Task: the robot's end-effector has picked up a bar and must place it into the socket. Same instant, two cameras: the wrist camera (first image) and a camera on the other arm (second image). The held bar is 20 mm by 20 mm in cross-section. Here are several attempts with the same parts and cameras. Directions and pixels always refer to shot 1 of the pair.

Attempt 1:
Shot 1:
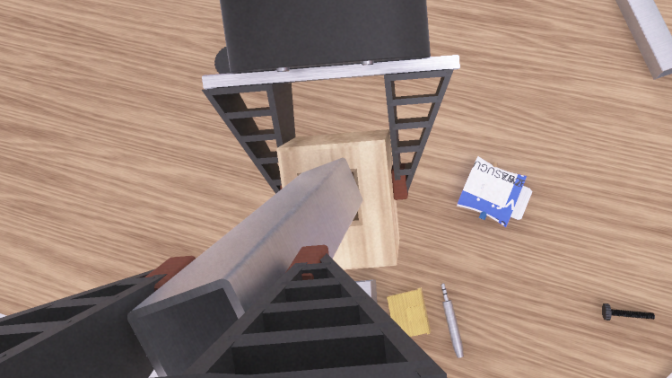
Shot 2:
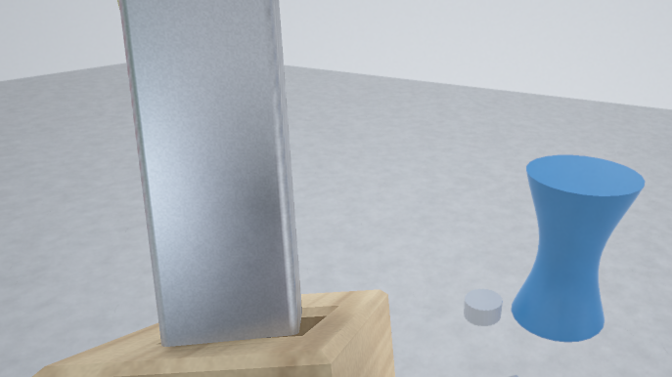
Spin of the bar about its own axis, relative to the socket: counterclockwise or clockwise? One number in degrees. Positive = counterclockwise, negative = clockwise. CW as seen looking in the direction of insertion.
16
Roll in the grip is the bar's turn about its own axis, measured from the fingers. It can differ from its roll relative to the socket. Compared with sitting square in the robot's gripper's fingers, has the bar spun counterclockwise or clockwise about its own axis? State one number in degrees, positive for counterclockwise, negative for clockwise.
16
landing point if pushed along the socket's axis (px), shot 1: (331, 187)

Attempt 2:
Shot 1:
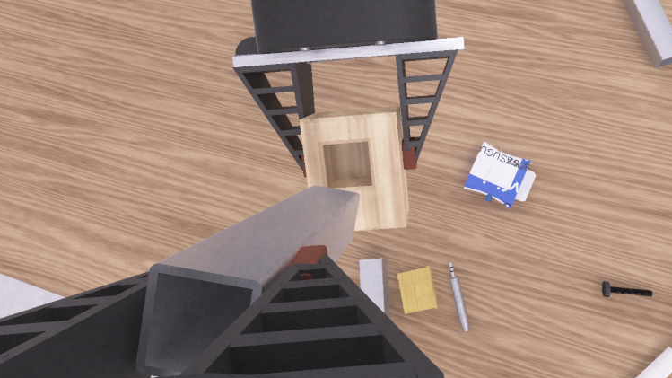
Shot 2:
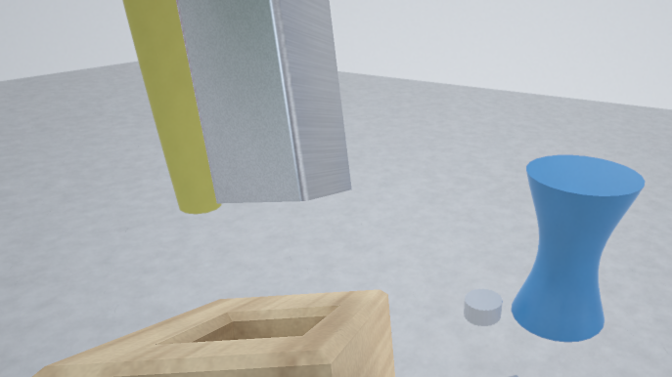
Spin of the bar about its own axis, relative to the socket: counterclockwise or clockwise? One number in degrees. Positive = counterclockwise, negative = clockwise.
-14
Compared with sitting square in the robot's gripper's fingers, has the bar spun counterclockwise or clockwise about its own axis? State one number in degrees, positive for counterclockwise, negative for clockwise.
-14
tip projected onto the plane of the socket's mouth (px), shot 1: (343, 196)
